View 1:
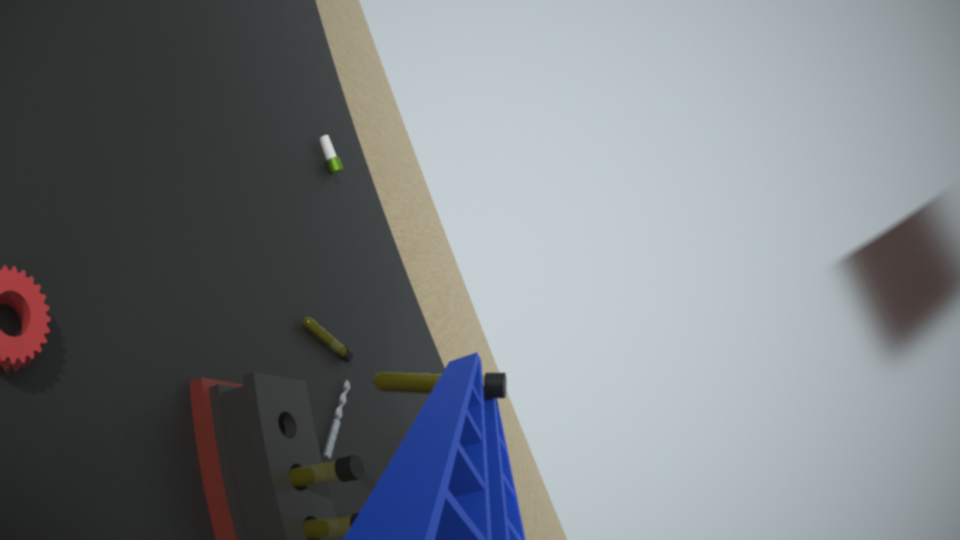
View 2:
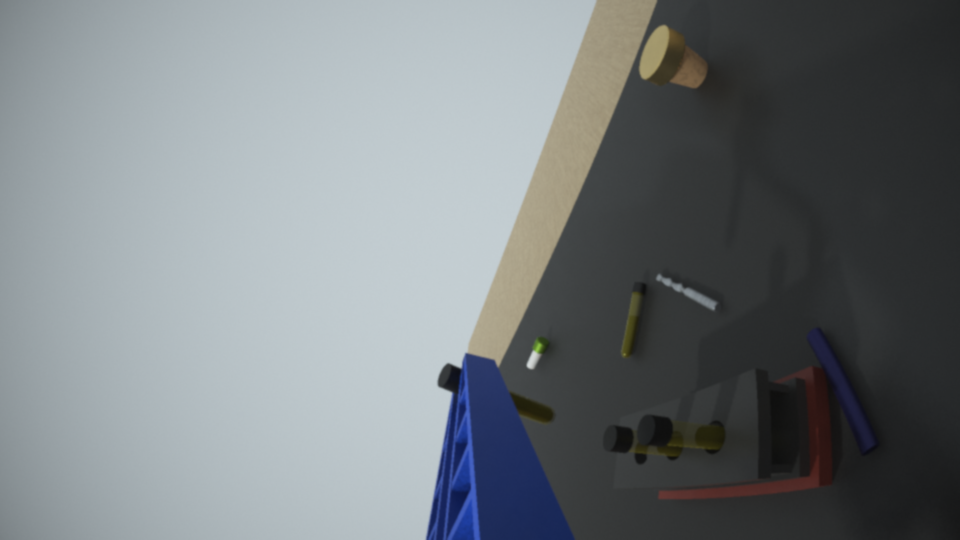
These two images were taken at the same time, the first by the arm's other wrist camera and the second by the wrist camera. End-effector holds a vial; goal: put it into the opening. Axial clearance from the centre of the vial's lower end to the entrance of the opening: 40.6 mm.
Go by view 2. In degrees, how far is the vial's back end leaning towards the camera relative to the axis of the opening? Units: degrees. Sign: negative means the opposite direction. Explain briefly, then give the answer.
If it were straight, the vial would be seen about 69° from end-on
It's seen about 52° from end-on
Its back end leans 69 - 52 = 17° nearer to the camera, so its tip points further from the camera
Final answer: +17
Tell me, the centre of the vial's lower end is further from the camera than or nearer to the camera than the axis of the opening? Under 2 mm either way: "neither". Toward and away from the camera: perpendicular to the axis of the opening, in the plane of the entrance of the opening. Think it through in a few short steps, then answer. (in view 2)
View 2: tip at (552, 417), opening at (641, 451)
View 1: tip at (373, 381), opening at (287, 424)
Let g be the gap along the axis, d the offset away from view 2's camera, and s the offset downward in view 2
s ≈ -9.1 mm
In view 2 it looks 40.3 mm out along the axis: 0.83 g + 0.56 d + 0.02 s = 40.3
In view 1 it looks -8.3 mm across the axis (down is positive): -0.94 d - 0.34 s = -8.3
Solving: g = 40.6 mm, d = 12.1 mm
Final answer: further
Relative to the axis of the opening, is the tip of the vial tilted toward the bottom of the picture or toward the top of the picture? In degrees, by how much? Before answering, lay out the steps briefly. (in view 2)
Tip at (552, 417)
50 mm back along its center line: (453, 379)
If it were straight, that would be at (439, 393)
The difference has a component of 15.1 px toward the top of the picture
At about 2.5 px/mm, that's 15.1 / 2.5 = 6.0 mm
Its back end leans asin(6.0 / 50) = 7° that way, so its tip points toward the bottom of the picture
Final answer: 7° down
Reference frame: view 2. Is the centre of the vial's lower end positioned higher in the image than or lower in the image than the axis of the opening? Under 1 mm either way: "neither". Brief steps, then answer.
Tip at (552, 417), opening at (641, 451)
Gap along the axis ≈ 40.6 mm
Pushed straight in, it lands at (631, 430)
Its miss has a component of 19.8 px toward the top of the picture
Scale that way ≈ 2.17 px/mm
Offset = 19.8 / 2.17 = 9.1 mm
Final answer: higher
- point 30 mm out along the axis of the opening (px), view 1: (343, 410)
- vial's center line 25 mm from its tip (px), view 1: (431, 384)
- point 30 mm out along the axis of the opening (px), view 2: (582, 443)
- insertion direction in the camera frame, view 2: [0.96, 0.27, 0.10]
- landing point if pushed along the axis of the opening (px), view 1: (299, 403)
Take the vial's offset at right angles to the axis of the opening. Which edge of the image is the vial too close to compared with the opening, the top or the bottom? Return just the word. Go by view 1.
top
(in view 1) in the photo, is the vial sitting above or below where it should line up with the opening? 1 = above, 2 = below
1
